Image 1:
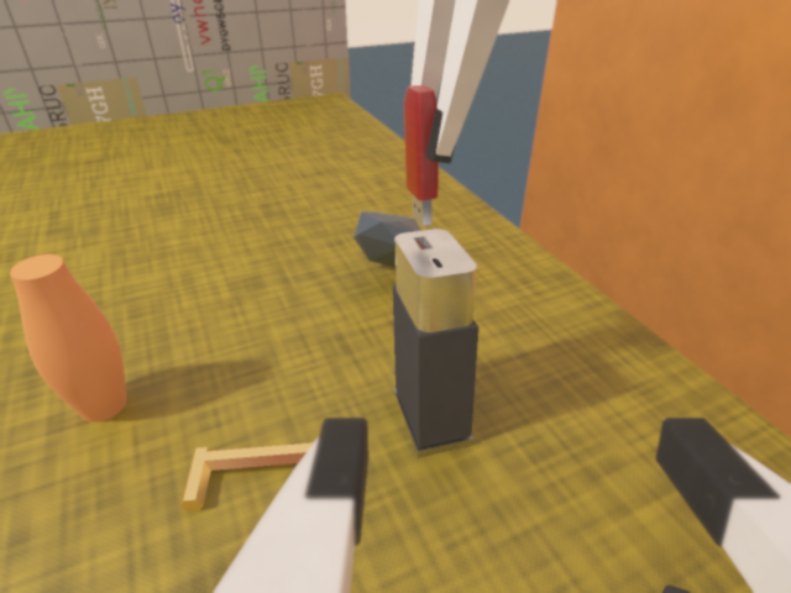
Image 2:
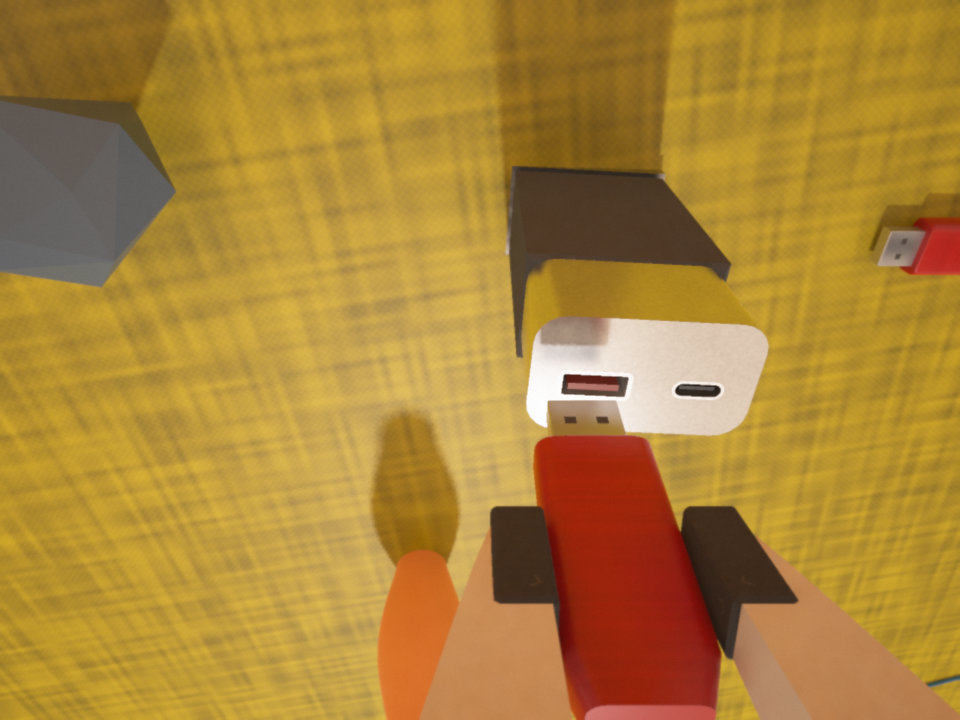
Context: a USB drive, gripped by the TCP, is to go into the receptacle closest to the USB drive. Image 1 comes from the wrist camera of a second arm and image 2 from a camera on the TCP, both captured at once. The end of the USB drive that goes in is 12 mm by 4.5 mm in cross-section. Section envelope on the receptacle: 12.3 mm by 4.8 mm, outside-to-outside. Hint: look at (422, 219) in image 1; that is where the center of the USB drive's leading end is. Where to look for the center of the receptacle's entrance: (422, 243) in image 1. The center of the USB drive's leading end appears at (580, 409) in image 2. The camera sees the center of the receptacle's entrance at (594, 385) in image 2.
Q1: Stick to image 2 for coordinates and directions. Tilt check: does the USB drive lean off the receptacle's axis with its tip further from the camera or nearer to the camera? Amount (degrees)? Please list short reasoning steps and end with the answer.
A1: Tip at (580, 409)
50 mm back along its center line: (642, 693)
If it were straight, that would be at (638, 689)
The difference has a component of 5.2 px further from the camera
At about 5.29 px/mm, that's 5.2 / 5.29 = 1.0 mm
Its tail end leans asin(1.0 / 50) = 1° that way, so its tip points nearer to the camera
Final answer: nearer, 1°
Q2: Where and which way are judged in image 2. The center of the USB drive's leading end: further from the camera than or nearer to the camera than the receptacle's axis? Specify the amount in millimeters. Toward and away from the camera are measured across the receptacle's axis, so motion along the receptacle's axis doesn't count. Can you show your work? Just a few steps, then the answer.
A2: Image 2: tip at (580, 409), receptacle at (594, 385)
Image 1: tip at (422, 219), receptacle at (422, 243)
Let g be the gap along the axis, d the offset away from image 2's camera, and s the offset to the right in image 2
s ≈ -3.4 mm
In image 2 it looks 3.5 mm out along the axis: 0.58 g + 0.81 d + 0.02 s = 3.5
In image 1 it looks 9.8 mm out along the axis: 0.9 g - 0.25 d - 0.35 s = 9.8
Solving: g = 9.0 mm, d = -2.0 mm
Final answer: nearer, 2.0 mm
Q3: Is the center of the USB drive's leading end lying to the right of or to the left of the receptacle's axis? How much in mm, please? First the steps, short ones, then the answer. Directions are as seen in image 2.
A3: Tip at (580, 409), receptacle at (594, 385)
Gap along the axis ≈ 9.0 mm
Pushed straight in, it lands at (574, 380)
Its miss has a component of 18.2 px to the left
Scale that way ≈ 5.42 px/mm
Offset = 18.2 / 5.42 = 3.4 mm
Final answer: left, 3.4 mm
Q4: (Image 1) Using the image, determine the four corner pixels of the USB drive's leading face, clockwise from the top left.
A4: (412, 215), (422, 213), (432, 224), (422, 226)
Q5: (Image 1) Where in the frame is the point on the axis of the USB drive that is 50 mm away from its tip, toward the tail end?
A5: (420, 97)
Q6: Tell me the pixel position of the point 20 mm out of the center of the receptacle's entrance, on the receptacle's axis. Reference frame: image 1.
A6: (423, 198)
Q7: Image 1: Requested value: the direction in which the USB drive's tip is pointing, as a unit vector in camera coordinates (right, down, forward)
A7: [0.03, 0.85, 0.53]
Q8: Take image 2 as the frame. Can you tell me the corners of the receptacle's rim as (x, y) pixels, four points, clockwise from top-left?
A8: (563, 373), (629, 376), (625, 397), (560, 394)
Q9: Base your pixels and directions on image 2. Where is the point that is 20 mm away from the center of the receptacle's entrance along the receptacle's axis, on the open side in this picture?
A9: (612, 456)
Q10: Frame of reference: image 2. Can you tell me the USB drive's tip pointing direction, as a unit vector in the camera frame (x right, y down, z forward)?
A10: [0.00, -0.55, 0.84]
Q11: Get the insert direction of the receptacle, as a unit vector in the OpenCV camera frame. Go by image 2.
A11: [0.01, -0.53, 0.85]
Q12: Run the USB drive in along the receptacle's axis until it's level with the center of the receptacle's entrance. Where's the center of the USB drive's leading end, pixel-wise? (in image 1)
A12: (422, 239)
